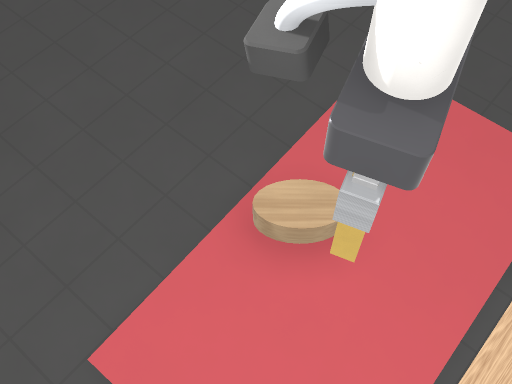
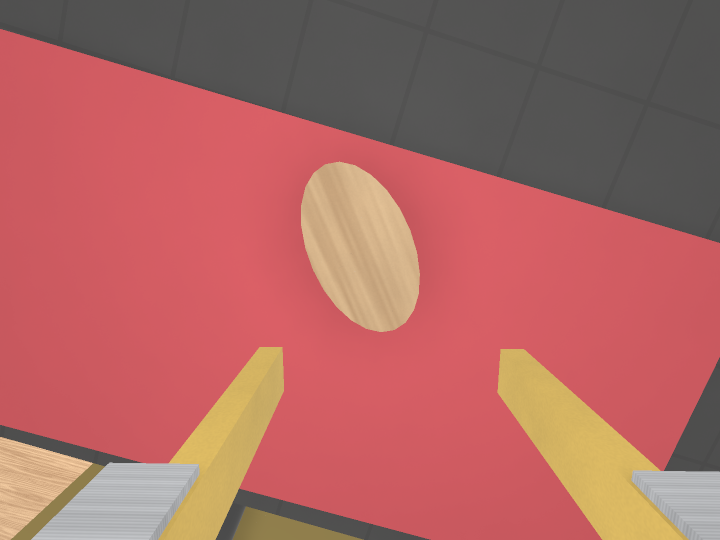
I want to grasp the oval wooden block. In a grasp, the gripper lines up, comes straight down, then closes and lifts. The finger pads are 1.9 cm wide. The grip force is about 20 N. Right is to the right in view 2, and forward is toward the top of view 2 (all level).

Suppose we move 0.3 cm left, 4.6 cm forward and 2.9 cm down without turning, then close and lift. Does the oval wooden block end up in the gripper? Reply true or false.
true

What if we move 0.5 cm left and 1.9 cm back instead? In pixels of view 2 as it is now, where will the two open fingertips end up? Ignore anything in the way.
[273, 409] and [483, 412]

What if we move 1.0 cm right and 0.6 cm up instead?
[306, 374] and [529, 376]

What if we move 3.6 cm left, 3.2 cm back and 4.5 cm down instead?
[241, 386] and [401, 388]
